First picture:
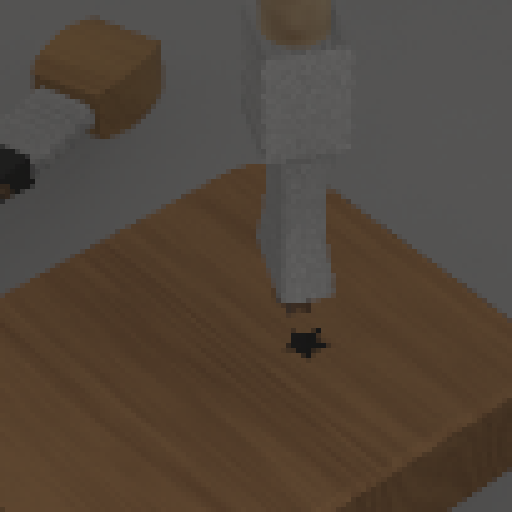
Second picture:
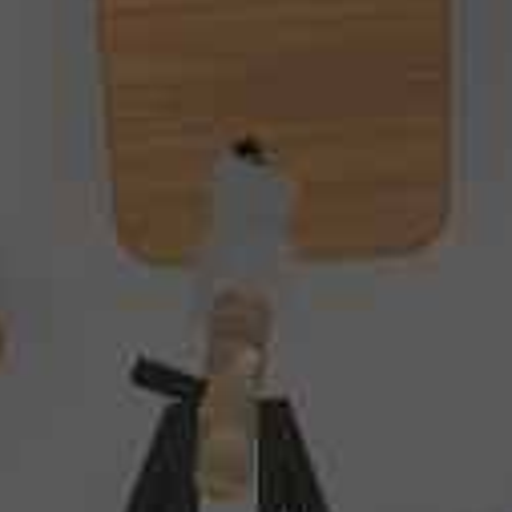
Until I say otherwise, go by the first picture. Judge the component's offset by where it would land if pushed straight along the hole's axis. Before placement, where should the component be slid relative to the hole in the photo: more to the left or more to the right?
It should be slid more to the right.

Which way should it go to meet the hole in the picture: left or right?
Right

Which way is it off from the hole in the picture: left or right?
Left

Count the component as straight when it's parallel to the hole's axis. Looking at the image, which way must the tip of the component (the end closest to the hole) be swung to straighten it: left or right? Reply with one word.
right

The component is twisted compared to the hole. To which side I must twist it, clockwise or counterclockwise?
Counterclockwise

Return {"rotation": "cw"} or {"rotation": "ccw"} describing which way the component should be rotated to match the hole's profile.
{"rotation": "ccw"}

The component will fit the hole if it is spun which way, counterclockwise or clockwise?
counterclockwise

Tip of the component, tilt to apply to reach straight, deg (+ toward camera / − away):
3°

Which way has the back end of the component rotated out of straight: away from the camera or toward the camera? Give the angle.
Toward the camera, 3°
